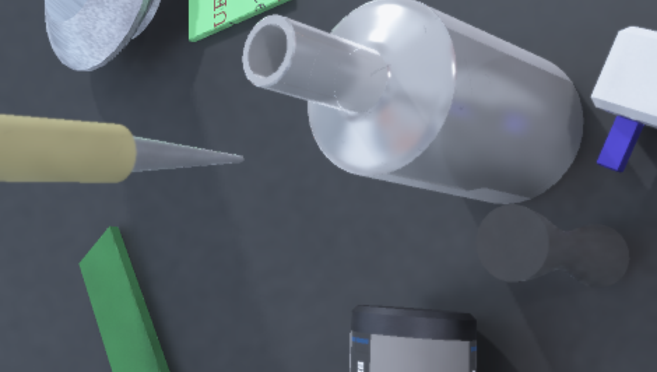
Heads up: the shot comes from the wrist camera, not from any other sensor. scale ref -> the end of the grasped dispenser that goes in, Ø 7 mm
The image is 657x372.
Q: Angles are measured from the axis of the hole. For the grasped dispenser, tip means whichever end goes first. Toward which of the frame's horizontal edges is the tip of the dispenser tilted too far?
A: Toward the top edge

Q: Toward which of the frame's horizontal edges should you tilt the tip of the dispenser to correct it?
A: Toward the bottom edge

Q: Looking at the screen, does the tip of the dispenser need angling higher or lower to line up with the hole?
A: Lower

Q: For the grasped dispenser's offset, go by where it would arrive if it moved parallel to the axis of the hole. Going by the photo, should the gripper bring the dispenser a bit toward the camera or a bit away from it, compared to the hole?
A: A bit away from the camera, 23 mm.

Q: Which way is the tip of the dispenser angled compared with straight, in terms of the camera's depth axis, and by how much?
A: Away from the camera, 10°

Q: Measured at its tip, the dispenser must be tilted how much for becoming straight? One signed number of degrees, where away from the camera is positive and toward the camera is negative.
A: -10°

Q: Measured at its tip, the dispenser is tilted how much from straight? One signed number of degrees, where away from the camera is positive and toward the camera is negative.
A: +10°

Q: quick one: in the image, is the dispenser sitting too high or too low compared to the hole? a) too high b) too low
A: b

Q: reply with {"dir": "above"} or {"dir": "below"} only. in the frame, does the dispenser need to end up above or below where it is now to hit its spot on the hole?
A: {"dir": "above"}

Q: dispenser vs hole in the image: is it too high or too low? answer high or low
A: low
